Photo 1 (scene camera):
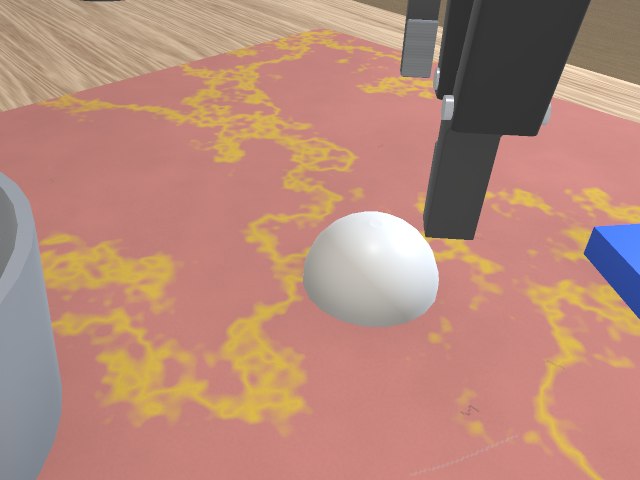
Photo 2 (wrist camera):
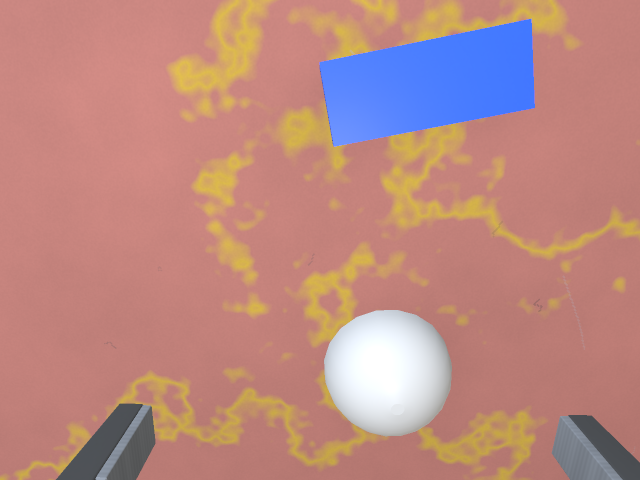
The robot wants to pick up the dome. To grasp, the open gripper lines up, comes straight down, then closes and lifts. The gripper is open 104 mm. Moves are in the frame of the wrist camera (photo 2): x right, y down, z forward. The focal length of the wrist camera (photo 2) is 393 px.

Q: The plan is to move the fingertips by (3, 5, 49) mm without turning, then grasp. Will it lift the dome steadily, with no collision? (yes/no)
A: yes

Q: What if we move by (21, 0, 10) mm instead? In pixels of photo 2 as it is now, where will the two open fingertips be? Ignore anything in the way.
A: (242, 406) and (608, 415)
